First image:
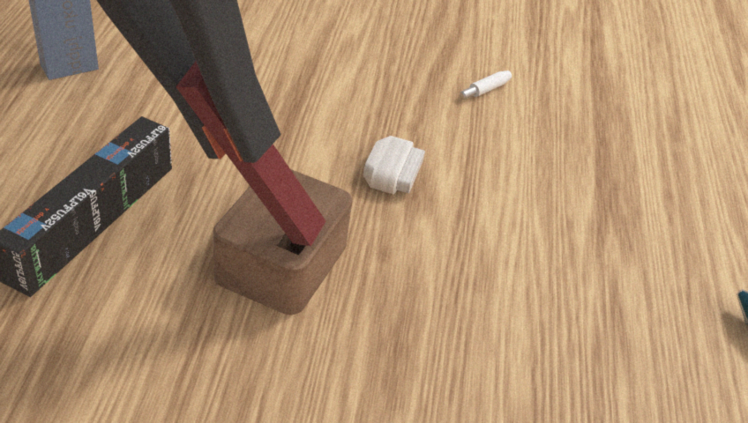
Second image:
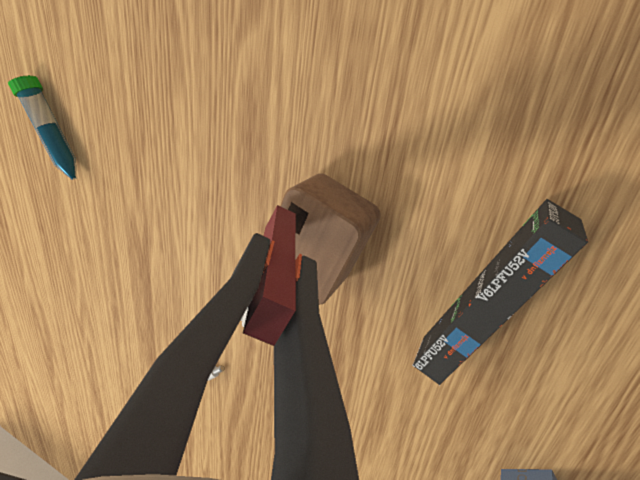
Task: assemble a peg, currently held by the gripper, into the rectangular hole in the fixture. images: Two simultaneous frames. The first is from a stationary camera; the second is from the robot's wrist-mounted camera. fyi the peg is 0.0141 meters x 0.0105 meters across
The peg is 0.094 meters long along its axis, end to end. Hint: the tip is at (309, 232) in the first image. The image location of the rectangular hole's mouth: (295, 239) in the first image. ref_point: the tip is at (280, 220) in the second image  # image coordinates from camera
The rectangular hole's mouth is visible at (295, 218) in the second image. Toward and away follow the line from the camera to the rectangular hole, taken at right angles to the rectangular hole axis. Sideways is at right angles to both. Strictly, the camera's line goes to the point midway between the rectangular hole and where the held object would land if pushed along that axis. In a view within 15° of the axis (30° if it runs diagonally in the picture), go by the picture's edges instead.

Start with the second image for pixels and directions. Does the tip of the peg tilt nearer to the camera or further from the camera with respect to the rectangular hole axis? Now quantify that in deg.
Further, 26°

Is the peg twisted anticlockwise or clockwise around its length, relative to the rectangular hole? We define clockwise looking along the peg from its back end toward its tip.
Clockwise

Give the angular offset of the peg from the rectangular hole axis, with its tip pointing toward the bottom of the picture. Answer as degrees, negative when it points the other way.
-15

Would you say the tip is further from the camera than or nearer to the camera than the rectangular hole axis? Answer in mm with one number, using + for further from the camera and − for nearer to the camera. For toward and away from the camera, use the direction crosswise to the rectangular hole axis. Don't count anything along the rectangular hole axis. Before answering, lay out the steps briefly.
The second image: tip at (280, 220), rectangular hole at (295, 218)
The first image: tip at (309, 232), rectangular hole at (295, 239)
Let g be the gap along the axis, d the offset away from the second image's camera, and s the offset downward in the second image
s ≈ -3.4 mm
In the second image it looks 7.0 mm out along the axis: 0.59 g + 0.81 d + 0.01 s = 7.0
In the first image it looks 5.9 mm across the axis (right is positive): 0.81 d - 0.59 s = 5.9
Solving: g = 5.3 mm, d = 4.8 mm
Answer: 4.8
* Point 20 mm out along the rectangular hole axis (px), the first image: (297, 207)
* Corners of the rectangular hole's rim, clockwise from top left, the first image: (292, 225), (314, 234), (298, 254), (276, 245)
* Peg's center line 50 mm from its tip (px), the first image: (254, 155)
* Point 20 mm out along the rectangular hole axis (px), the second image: (274, 232)
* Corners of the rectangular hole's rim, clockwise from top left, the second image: (291, 202), (308, 213), (299, 235), (282, 224)
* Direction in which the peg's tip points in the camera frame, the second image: [-0.06, -0.36, 0.93]
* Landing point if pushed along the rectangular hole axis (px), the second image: (285, 217)
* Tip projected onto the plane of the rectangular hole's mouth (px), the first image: (308, 240)
